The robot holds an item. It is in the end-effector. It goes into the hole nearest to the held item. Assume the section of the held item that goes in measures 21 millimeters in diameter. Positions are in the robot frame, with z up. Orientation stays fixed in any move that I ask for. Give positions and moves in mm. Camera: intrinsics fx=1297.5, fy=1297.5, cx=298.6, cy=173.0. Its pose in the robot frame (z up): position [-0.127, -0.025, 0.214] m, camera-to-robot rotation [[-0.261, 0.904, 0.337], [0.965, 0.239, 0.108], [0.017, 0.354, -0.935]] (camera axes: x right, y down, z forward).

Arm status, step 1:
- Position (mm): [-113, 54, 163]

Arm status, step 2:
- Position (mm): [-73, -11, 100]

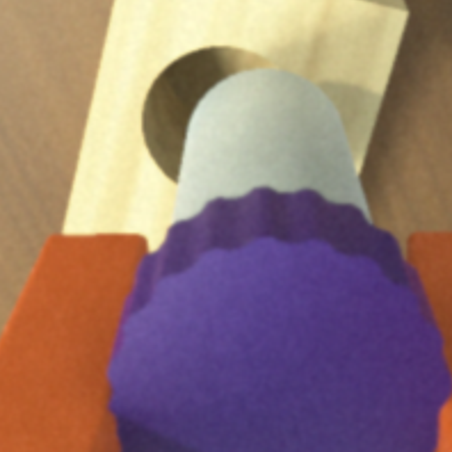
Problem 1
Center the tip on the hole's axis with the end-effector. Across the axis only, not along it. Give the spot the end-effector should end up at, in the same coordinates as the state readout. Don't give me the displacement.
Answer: [-72, -17, 100]
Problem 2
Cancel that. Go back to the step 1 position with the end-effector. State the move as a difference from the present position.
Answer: [-40, 65, 63]
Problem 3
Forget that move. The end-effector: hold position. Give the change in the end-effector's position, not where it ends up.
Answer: [0, 0, 0]
